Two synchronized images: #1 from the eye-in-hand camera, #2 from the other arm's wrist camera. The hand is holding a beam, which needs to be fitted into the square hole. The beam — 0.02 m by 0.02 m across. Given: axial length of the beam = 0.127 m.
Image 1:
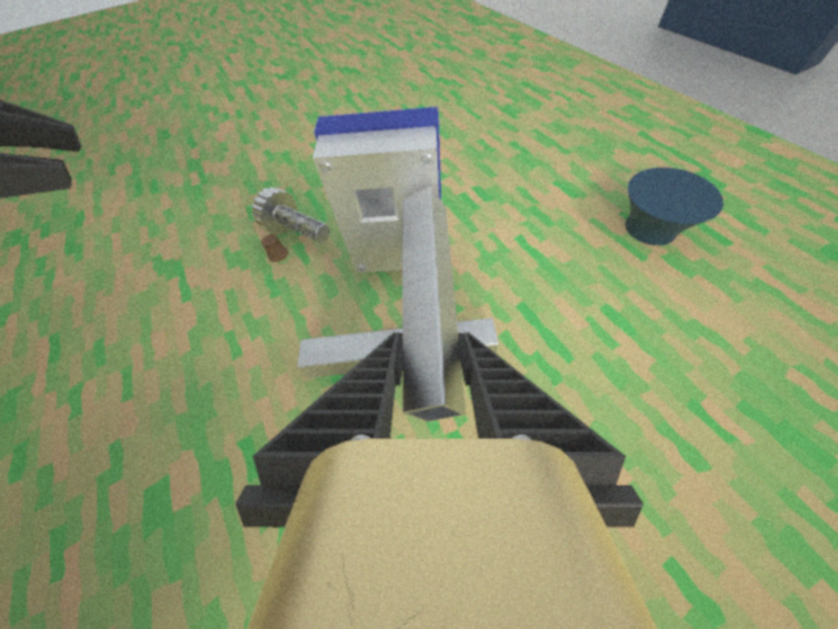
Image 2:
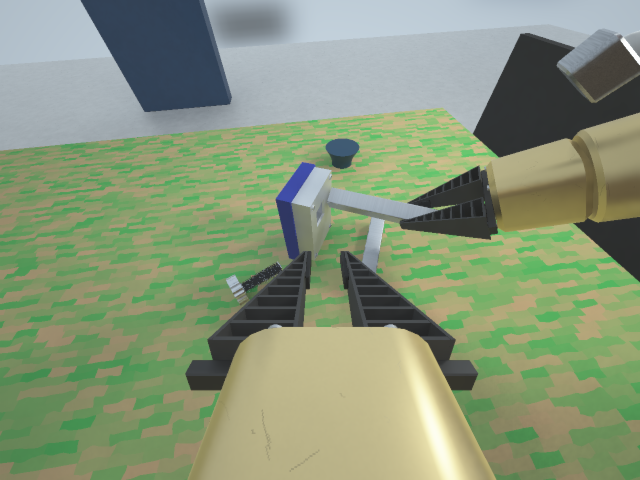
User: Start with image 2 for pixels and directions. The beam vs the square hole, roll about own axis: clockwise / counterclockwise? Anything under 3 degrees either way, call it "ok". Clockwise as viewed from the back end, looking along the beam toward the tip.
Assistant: Counterclockwise
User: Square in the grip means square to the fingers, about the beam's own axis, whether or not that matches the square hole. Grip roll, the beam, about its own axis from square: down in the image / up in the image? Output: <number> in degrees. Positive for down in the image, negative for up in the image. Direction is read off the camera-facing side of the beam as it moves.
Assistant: 32
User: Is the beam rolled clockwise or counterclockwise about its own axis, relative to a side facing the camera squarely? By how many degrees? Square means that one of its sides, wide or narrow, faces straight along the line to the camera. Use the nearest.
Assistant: Hard to tell from this view: probably between 42 degrees clockwise and 13 degrees clockwise. I'd look again from closer, or from another side.
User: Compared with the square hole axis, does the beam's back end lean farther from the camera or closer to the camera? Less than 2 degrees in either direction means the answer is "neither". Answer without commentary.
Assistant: neither
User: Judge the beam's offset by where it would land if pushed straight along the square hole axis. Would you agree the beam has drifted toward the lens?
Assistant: No
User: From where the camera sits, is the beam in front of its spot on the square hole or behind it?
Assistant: behind
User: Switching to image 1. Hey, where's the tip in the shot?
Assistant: (424, 204)
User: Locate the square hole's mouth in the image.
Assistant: (376, 205)
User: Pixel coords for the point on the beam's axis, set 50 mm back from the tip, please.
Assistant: (427, 268)
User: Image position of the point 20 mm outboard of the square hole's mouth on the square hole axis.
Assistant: (374, 228)
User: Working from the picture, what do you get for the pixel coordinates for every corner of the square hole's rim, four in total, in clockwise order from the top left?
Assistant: (355, 192), (390, 190), (395, 217), (363, 220)
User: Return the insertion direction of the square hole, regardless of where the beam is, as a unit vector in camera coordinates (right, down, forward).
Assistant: [-0.02, -0.85, 0.53]
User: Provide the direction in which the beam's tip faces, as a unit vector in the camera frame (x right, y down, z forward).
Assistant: [-0.03, -0.85, 0.52]
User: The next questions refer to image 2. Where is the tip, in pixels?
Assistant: (330, 197)
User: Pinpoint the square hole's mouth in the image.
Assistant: (320, 213)
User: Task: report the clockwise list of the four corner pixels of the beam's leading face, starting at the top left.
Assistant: (331, 186), (333, 193), (329, 207), (327, 201)
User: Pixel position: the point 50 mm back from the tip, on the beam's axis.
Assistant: (369, 206)
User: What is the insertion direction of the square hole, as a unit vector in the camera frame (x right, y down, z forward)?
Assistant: [-0.94, -0.25, 0.24]
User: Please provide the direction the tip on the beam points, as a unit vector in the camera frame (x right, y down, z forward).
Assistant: [-0.94, -0.25, 0.23]
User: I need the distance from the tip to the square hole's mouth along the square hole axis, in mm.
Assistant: 2 mm
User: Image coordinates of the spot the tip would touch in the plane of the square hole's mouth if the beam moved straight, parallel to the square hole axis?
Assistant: (328, 197)
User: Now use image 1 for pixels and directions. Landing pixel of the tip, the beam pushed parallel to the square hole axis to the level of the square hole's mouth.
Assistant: (424, 202)
